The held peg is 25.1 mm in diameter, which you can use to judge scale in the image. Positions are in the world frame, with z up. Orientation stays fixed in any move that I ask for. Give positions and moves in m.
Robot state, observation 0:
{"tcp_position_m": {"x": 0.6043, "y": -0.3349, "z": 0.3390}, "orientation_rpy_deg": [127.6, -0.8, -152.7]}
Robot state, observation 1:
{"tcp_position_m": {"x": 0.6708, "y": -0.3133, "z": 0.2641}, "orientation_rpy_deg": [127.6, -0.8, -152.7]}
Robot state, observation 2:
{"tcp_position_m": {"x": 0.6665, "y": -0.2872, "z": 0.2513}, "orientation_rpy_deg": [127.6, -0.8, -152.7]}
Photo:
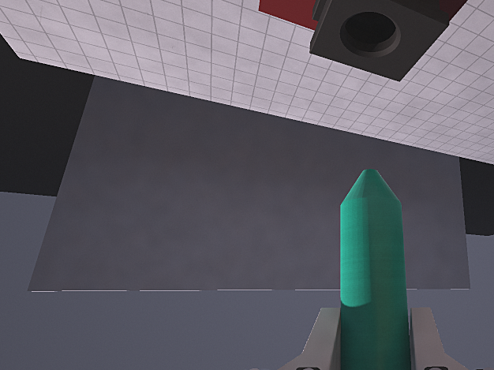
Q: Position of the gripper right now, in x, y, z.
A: {"x": 0.6665, "y": -0.2872, "z": 0.2513}
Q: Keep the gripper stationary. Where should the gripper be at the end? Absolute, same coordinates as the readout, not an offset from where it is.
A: {"x": 0.6665, "y": -0.2872, "z": 0.2513}
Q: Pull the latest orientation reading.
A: [127.6, -0.8, -152.7]
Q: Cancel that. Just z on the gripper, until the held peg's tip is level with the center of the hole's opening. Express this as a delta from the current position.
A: {"x": 0.0000, "y": 0.0000, "z": -0.0718}
